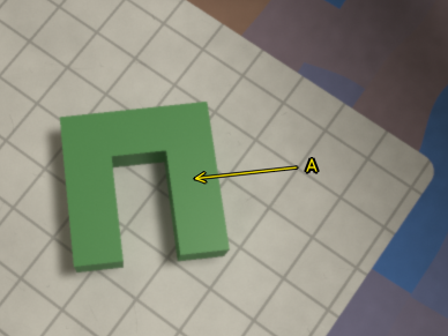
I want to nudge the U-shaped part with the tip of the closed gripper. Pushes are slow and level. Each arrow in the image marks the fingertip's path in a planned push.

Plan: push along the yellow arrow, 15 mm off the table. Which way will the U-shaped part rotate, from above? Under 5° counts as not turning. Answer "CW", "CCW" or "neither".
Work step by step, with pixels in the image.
The push goes from [296, 167] to [195, 178].
In the image, it goes mostly left.
The center of mass is at [141, 179].
The push's line passes through the center of mass.
Pushing left, through the center of mass, slides it with almost no turn.
Answer: neither
